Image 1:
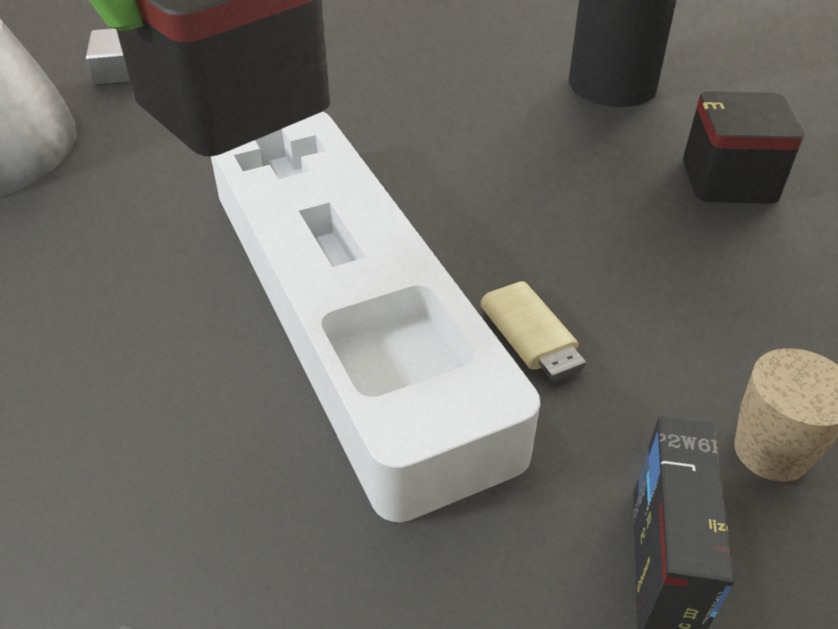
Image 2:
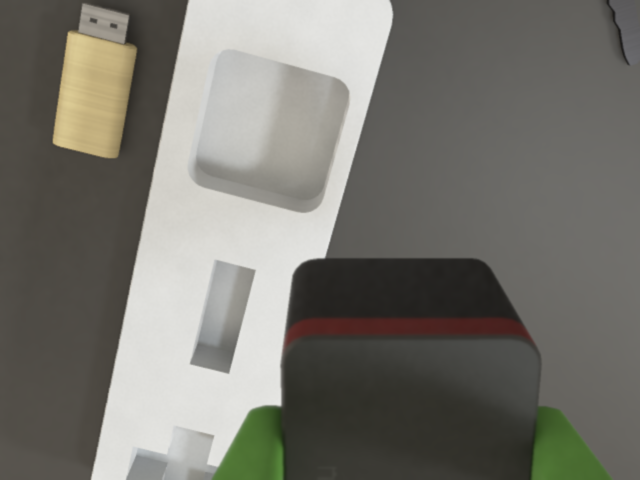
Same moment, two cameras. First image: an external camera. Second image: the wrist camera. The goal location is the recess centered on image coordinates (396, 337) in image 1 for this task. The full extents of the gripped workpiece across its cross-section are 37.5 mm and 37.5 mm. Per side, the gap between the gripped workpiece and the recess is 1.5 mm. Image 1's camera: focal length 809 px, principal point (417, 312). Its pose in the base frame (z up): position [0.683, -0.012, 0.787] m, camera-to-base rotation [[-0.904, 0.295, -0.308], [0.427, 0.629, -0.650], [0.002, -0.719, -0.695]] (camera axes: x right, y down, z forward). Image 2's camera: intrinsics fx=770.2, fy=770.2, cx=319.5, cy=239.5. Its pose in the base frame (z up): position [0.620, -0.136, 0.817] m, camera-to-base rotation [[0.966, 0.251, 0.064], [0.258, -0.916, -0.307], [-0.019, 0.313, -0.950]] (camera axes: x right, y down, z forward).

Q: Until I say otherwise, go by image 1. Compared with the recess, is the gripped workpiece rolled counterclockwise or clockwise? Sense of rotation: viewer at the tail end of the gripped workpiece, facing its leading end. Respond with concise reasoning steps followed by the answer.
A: Across its leading end, its midline runs from (167, 128) to (293, 79)
Matched to the recess, that would run from (160, 118) to (301, 87)
So it's rolled about 15° counterclockwise
Answer: counterclockwise
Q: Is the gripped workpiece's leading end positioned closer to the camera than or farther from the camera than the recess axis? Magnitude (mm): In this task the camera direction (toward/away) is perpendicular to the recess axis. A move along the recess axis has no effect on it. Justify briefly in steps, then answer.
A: Leading end at (232, 102), recess at (396, 337)
Gap along the axis ≈ 83.5 mm
Pushed straight in, it lands at (273, 335)
Its miss has a component of 13.9 px farther from the camera
Scale that way ≈ 2.22 px/mm
Offset = 13.9 / 2.22 = 6.3 mm
Answer: farther, 6.3 mm
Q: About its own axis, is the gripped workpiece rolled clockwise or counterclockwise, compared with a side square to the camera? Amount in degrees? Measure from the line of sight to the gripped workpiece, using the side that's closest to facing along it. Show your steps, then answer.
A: Across its leading end, its midline runs from (167, 128) to (293, 79)
Square to the camera, that would run from (158, 111) to (305, 93)
So it's rolled about 26° counterclockwise
Answer: counterclockwise, 26°
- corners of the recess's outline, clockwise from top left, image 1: (315, 316), (426, 281), (482, 359), (362, 402)
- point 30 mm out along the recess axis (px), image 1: (395, 266)
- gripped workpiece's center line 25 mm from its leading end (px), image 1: (215, 4)
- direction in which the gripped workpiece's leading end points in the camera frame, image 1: [0.00, 0.71, 0.70]
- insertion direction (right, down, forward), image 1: [0.00, 0.72, 0.69]
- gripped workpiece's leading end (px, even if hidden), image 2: (390, 349)
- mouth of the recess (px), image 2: (267, 133)
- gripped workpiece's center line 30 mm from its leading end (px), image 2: (405, 435)
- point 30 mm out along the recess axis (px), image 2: (257, 155)
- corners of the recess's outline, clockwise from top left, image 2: (213, 43), (355, 82), (318, 217), (183, 182)
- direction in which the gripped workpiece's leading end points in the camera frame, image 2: [0.01, -0.30, 0.95]
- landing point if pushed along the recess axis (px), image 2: (371, 222)
